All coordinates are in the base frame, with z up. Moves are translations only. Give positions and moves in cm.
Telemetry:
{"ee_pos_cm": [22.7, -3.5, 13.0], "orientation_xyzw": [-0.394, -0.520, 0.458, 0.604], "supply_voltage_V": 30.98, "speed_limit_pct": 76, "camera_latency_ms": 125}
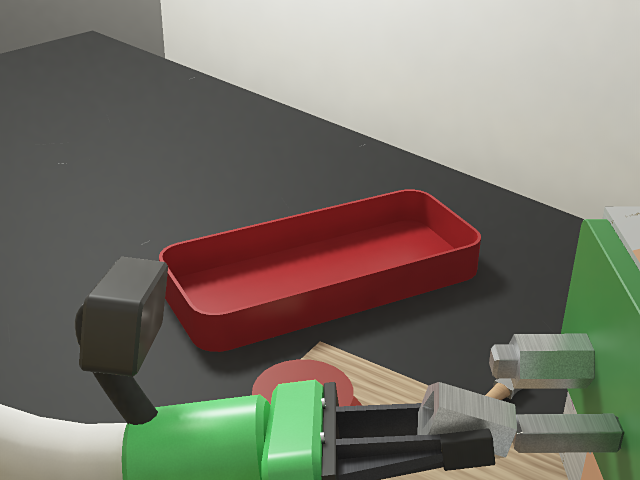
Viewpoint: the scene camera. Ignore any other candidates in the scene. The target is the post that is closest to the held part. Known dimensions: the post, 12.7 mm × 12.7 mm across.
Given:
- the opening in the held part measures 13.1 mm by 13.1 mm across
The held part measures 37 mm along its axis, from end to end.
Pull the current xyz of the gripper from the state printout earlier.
[22.7, -3.5, 13.0]
